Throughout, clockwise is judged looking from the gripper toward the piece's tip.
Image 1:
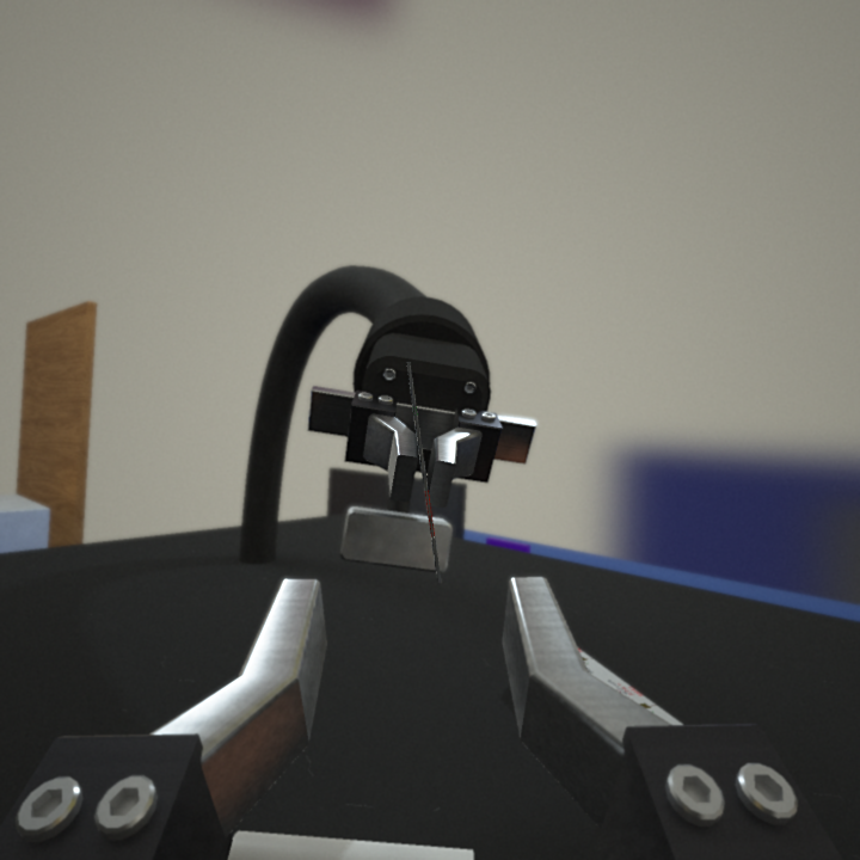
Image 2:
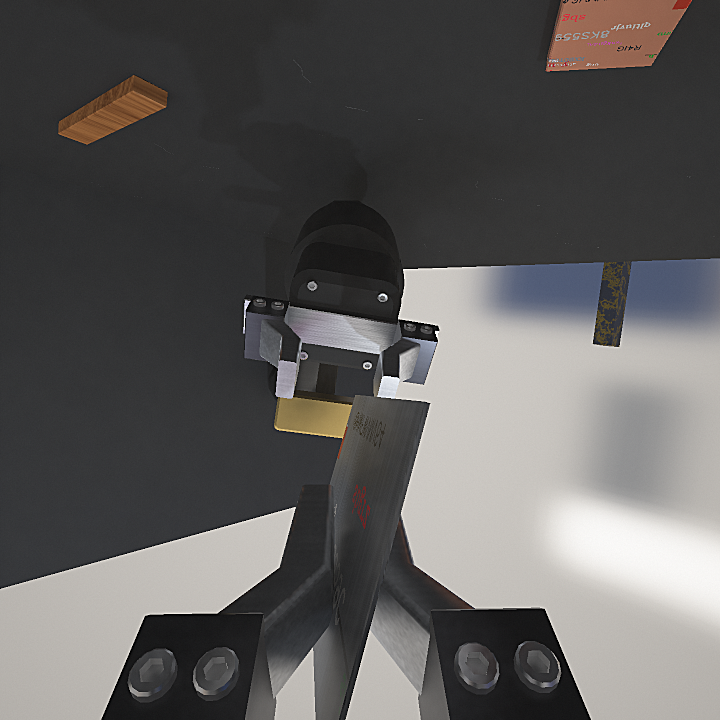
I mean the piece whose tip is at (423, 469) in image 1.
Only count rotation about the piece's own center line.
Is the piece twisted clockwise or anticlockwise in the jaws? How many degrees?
16° clockwise
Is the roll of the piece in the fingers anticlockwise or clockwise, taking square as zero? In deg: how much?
16° clockwise
